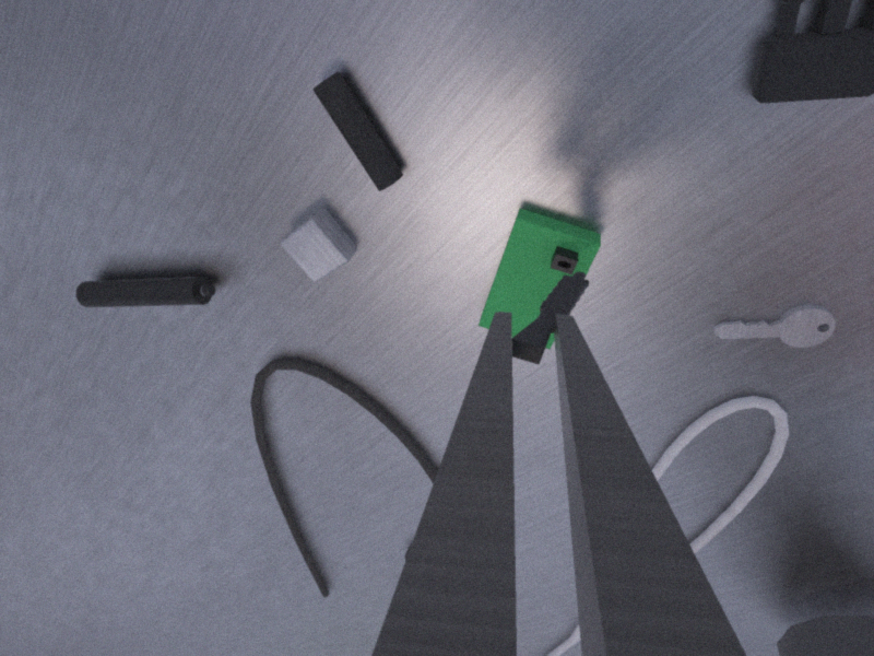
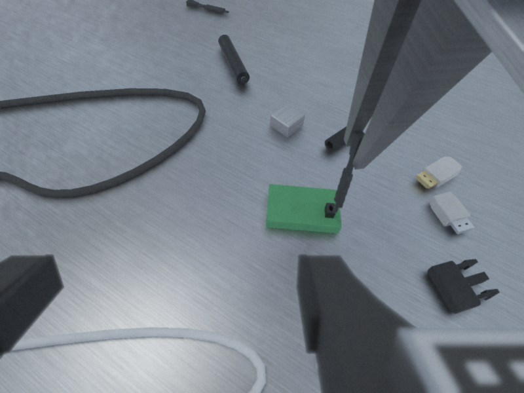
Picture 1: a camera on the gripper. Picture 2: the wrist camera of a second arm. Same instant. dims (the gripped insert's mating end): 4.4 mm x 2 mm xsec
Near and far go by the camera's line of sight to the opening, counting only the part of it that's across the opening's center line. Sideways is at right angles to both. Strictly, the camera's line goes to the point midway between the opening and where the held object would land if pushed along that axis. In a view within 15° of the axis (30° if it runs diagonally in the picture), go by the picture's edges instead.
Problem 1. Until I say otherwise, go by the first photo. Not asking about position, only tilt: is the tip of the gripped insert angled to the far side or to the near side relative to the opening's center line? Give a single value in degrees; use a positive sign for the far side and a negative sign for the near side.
7

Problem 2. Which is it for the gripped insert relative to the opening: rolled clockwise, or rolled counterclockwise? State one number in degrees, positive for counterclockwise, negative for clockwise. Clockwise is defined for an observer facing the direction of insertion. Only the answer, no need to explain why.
14

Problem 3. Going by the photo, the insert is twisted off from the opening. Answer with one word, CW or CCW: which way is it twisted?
CCW

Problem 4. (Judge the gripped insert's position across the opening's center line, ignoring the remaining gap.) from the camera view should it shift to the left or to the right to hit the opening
to the left

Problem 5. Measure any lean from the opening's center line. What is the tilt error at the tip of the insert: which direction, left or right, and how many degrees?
Right, 14°

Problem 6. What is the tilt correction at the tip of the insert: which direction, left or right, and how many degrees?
Left, 14°
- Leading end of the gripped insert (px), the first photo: (580, 274)
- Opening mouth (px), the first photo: (564, 264)
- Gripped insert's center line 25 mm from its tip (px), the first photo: (560, 302)
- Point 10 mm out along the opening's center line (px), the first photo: (562, 278)
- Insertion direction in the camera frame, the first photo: [0.23, -0.58, 0.78]
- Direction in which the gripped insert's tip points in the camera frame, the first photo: [0.47, -0.44, 0.76]
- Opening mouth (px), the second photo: (331, 207)
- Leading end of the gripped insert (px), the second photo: (335, 210)
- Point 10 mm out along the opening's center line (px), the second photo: (334, 199)
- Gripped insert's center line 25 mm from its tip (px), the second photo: (345, 181)
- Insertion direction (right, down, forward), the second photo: [-0.05, 0.57, 0.82]
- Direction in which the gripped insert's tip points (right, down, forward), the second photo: [-0.10, 0.77, 0.63]
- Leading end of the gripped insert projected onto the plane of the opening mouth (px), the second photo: (333, 215)
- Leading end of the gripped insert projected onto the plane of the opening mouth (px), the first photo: (580, 266)
